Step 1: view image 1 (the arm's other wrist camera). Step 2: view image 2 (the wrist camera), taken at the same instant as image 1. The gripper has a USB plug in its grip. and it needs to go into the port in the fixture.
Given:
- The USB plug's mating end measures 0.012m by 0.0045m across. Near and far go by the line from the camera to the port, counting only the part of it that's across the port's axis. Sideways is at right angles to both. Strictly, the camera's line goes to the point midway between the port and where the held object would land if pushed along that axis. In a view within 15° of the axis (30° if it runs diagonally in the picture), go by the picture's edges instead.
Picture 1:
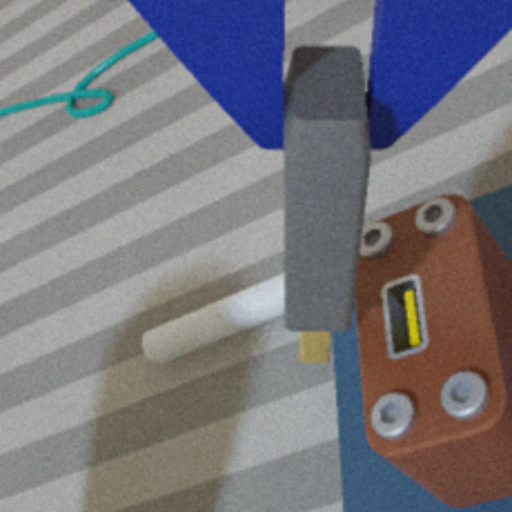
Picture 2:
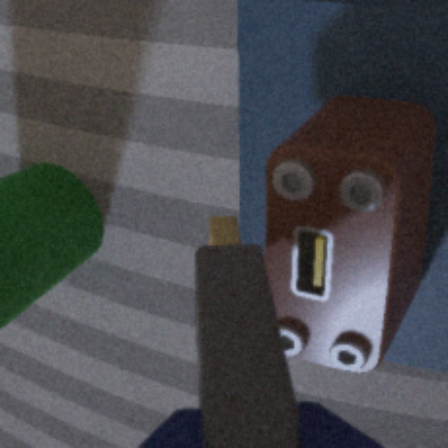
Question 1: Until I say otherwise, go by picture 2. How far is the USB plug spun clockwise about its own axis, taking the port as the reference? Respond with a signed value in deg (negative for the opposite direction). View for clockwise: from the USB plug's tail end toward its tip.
+1.1
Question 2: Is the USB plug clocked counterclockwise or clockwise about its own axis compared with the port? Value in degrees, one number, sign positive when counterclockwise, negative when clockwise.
-1.1
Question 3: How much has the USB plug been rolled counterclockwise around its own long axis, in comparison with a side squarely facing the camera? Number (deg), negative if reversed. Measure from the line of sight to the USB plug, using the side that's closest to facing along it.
-6.3
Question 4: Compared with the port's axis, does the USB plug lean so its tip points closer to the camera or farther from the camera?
farther
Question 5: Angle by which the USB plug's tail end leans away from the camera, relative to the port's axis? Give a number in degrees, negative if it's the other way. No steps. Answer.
-19.1
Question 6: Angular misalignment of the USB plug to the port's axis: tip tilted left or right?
left
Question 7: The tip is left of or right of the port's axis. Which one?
left
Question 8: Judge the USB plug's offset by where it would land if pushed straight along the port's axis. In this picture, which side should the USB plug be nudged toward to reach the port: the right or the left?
It should be nudged toward the right.
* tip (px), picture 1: [314, 332]
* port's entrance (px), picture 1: [404, 315]
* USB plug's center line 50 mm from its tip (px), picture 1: [326, 107]
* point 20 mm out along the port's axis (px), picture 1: [342, 251]
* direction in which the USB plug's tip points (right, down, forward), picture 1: [-0.01, 0.59, 0.81]
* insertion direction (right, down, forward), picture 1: [0.53, 0.49, 0.69]
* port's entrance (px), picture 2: [311, 264]
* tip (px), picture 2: [223, 244]
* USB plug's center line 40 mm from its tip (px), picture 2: [243, 407]
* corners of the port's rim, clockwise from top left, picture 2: [298, 229], [328, 235], [324, 297], [296, 290]
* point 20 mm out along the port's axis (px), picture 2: [257, 331]
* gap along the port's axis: 2.2 mm
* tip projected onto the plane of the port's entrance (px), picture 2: [229, 239]
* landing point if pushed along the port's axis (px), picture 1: [320, 338]
